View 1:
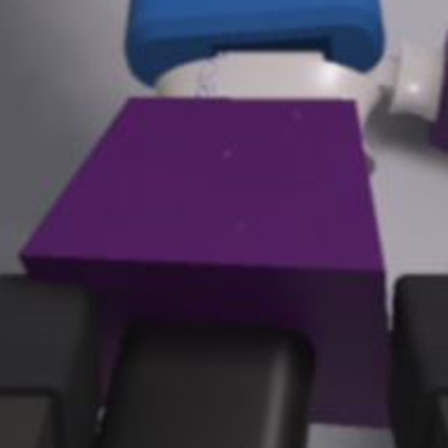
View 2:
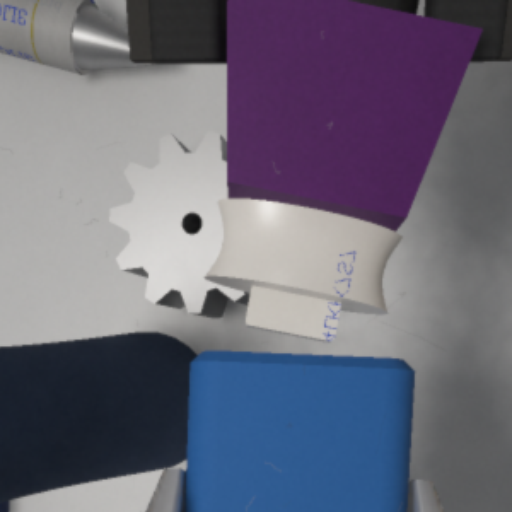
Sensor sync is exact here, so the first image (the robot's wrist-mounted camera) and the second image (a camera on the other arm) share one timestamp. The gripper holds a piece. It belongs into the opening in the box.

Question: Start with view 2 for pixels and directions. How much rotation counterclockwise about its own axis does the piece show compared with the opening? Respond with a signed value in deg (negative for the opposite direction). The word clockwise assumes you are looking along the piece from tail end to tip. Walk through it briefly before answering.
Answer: Across its tip, its midline runs from (246, 325) to (330, 342)
Matched to the opening, that would run from (246, 326) to (331, 342)
So it's rolled about 2° counterclockwise
=> +2
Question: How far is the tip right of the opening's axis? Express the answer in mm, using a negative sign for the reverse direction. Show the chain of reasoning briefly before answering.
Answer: Tip at (289, 334), opening at (287, 356)
Gap along the axis ≈ 3.2 mm
Pushed straight in, it lands at (288, 355)
Its miss has a component of 0.9 px right
Scale that way ≈ 6.35 px/mm
Offset = 0.9 / 6.35 = 0.1 mm
=> +0.1
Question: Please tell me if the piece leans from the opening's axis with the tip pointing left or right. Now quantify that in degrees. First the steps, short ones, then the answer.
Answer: Tip at (289, 334)
30 mm back along its center line: (325, 139)
If it were straight, that would be at (297, 136)
The difference has a component of 28.1 px right
At about 6.53 px/mm, that's 28.1 / 6.53 = 4.3 mm
Its tail end leans asin(4.3 / 30) = 8° that way, so its tip points left
=> Left, 8°
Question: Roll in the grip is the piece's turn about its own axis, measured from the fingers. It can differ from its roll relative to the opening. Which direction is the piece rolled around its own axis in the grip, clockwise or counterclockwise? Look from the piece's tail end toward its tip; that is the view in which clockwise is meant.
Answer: Counterclockwise
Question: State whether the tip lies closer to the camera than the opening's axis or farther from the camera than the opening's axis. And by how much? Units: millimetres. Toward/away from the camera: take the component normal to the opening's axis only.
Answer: Closer, 1.8 mm
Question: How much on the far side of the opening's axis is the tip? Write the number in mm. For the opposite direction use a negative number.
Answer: -1.8
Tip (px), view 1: (271, 60)
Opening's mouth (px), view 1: (272, 53)
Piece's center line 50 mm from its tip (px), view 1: (207, 416)
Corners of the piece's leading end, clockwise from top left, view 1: (219, 53), (321, 53), (322, 67), (222, 67)
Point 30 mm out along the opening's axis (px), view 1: (277, 232)
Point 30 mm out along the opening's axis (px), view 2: (295, 161)
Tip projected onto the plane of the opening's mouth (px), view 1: (270, 43)
